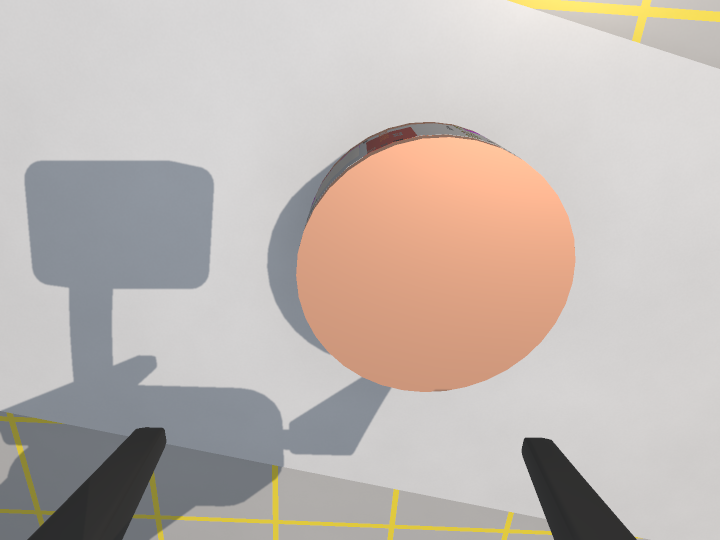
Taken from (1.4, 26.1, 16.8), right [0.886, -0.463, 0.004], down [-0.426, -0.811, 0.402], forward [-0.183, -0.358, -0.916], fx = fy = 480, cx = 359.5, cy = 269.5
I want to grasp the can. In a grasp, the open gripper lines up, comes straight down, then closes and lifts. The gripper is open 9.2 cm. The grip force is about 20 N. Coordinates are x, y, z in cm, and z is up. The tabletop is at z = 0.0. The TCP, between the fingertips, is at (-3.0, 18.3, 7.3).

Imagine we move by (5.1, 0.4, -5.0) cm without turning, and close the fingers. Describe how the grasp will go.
A finger hits the can on the way in.

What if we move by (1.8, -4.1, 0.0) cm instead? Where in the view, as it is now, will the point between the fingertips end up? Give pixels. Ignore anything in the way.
(470, 516)

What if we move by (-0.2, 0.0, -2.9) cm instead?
(340, 376)

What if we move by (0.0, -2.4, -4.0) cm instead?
(380, 405)

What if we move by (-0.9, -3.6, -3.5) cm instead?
(373, 447)

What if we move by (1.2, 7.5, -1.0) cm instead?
(230, 150)

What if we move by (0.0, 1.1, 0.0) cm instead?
(323, 409)

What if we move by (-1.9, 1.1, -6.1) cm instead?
(289, 320)
